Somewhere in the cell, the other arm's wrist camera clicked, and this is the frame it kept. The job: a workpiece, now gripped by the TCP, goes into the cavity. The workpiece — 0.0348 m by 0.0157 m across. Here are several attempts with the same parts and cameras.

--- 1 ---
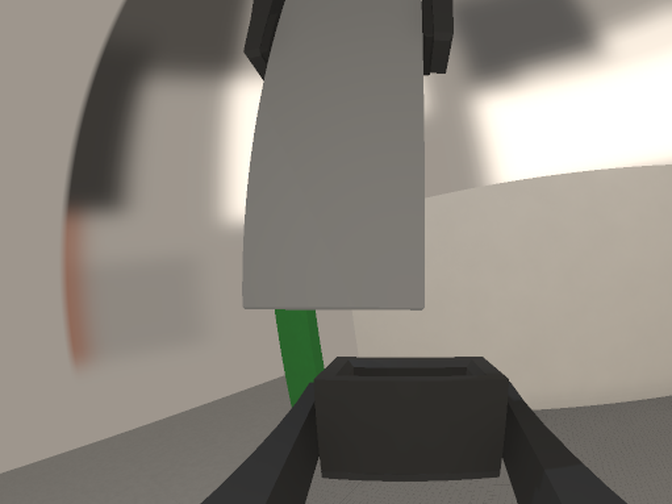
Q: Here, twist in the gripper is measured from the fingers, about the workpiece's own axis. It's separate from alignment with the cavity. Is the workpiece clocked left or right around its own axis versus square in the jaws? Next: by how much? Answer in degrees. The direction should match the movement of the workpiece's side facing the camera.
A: 0°
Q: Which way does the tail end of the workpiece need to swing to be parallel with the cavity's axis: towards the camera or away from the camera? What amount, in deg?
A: 0°
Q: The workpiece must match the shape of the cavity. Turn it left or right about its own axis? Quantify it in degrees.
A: 0°
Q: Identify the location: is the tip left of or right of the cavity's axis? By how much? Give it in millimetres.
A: Left, 17.6 mm
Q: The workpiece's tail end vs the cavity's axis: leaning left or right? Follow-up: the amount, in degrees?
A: 0°
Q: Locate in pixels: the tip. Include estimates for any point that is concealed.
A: (336, 307)
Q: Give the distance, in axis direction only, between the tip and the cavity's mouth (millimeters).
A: 18.3 mm

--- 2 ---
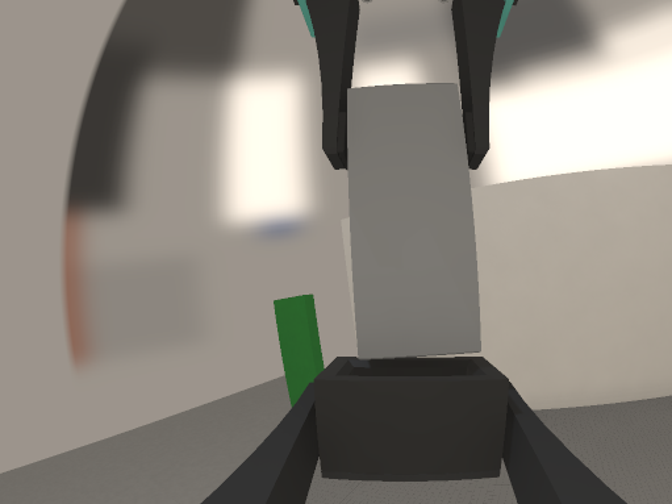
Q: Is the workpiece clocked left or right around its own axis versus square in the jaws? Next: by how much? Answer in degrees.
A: 0°
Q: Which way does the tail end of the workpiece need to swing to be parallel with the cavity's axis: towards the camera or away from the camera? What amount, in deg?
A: 0°
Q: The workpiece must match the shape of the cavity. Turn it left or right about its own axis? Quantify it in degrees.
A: 0°
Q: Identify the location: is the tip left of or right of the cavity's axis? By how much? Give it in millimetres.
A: Right, 2.4 mm
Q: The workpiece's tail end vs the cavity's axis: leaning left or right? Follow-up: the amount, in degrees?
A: Left, 3°
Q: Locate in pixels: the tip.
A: (419, 351)
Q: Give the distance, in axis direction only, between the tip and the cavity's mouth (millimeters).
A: 3.4 mm

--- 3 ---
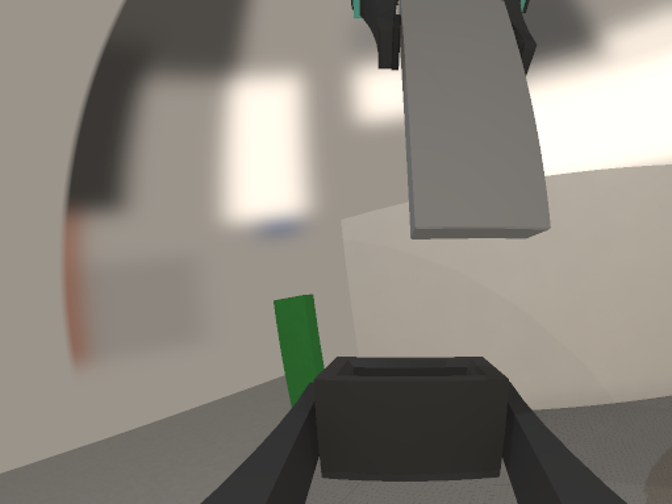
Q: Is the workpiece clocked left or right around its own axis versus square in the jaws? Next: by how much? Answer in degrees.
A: 0°
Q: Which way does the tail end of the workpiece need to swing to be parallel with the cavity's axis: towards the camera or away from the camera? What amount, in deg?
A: 0°
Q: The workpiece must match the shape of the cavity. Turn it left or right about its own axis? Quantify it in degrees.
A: Left, 3°
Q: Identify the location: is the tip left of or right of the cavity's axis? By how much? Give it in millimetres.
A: Right, 18.5 mm
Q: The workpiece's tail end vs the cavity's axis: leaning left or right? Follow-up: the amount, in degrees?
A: Left, 3°
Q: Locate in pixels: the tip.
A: (478, 233)
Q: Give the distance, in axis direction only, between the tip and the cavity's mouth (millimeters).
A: 36.9 mm

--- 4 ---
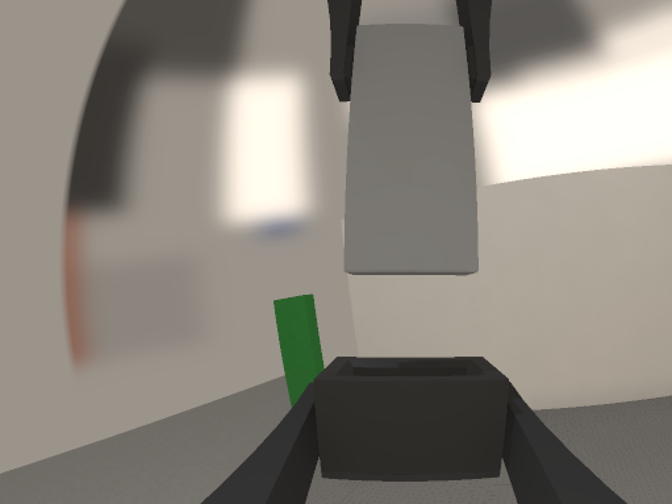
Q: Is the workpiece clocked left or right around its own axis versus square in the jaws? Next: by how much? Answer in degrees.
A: 0°
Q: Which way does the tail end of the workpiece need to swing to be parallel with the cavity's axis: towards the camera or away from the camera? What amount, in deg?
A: 0°
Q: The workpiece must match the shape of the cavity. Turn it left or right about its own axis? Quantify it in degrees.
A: 0°
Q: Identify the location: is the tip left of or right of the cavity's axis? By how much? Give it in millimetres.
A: 0.0 mm
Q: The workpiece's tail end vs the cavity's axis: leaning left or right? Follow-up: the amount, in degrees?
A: 0°
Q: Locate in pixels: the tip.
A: (410, 273)
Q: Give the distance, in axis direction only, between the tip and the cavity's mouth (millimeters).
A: 26.6 mm

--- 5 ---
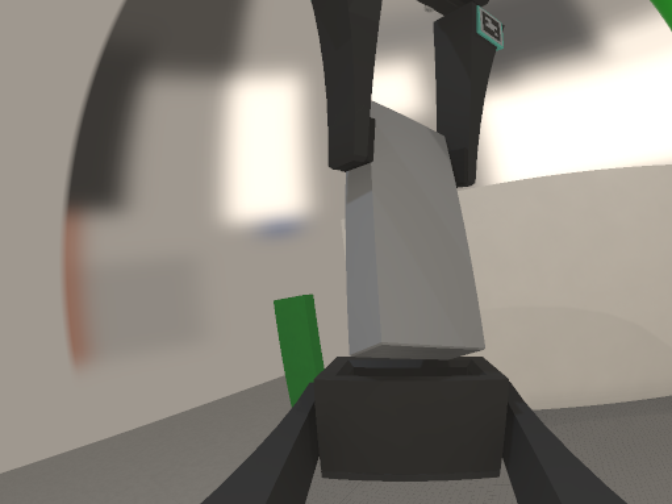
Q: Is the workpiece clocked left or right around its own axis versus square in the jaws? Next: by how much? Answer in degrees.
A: Right, 1°
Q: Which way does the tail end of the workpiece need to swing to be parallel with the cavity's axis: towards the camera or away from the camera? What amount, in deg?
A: Towards, 21°
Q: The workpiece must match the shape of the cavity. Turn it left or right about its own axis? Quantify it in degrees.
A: Left, 37°
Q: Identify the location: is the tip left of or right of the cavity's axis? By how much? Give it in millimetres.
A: Right, 2.9 mm
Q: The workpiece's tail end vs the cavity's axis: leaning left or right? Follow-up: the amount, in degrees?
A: Left, 6°
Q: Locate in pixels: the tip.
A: (421, 353)
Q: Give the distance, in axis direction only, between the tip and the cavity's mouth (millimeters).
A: 5.1 mm

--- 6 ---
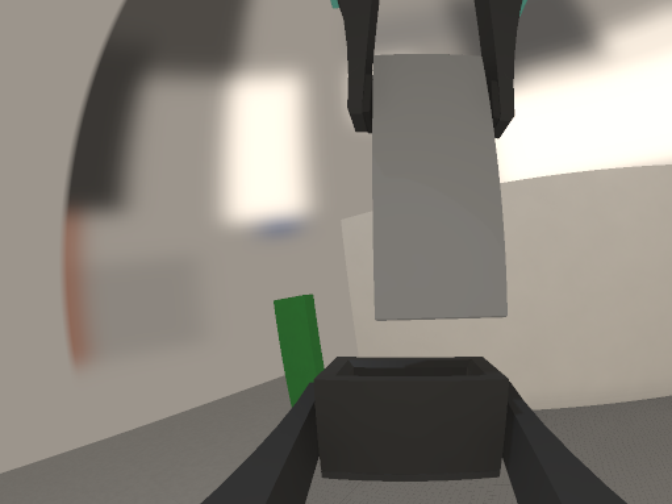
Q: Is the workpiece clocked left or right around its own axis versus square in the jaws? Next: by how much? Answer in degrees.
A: Left, 1°
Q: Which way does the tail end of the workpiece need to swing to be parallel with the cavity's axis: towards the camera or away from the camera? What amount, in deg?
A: Towards, 2°
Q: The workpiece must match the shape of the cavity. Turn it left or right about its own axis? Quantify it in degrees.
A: Right, 1°
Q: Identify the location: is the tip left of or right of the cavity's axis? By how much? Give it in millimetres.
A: Right, 8.1 mm
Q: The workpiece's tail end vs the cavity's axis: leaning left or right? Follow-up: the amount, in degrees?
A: Left, 2°
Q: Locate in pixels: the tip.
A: (439, 318)
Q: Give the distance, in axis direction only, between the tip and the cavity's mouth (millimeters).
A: 14.2 mm

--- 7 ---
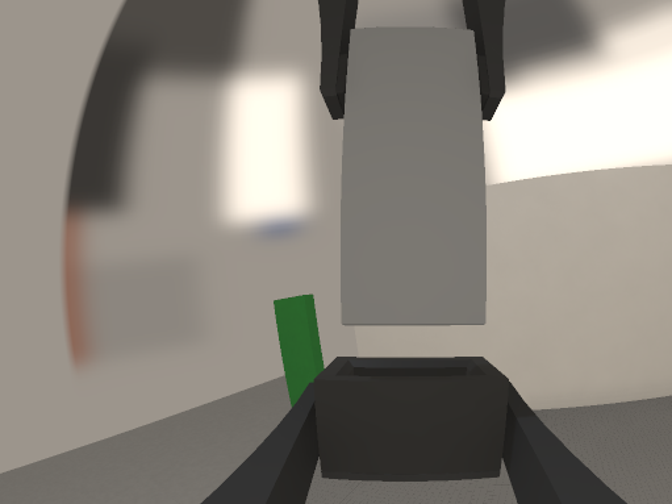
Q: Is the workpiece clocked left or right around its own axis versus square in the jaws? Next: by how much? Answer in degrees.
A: 0°
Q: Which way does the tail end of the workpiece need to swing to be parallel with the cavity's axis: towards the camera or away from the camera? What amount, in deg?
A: Away, 3°
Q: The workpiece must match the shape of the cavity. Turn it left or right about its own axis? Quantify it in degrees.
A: 0°
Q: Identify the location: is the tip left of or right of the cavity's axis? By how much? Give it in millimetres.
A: Right, 0.6 mm
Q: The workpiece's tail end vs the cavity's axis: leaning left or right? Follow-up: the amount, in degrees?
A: 0°
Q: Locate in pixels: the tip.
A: (413, 320)
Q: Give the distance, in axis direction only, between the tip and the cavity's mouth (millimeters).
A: 13.9 mm

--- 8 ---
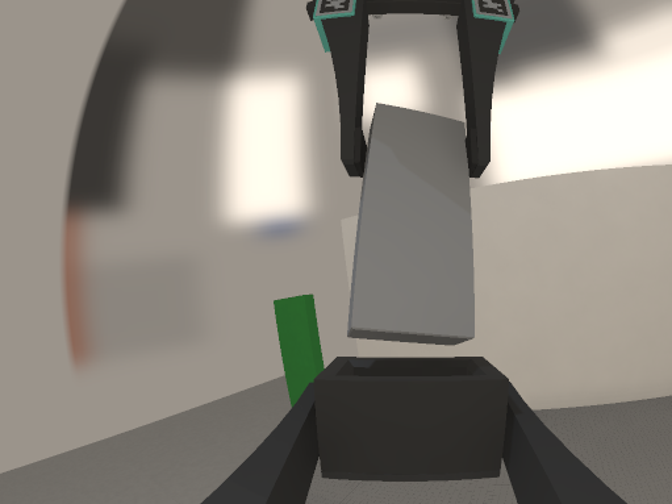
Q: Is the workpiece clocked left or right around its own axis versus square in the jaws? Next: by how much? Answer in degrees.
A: Right, 14°
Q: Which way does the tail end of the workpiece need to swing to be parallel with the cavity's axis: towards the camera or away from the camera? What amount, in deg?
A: Towards, 17°
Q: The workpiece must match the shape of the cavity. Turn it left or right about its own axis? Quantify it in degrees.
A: Left, 14°
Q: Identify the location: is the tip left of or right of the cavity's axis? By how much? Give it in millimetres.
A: Left, 0.6 mm
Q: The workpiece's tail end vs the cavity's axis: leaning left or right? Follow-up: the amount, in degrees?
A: Right, 2°
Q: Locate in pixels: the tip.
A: (408, 338)
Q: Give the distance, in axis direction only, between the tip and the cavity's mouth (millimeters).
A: 8.0 mm
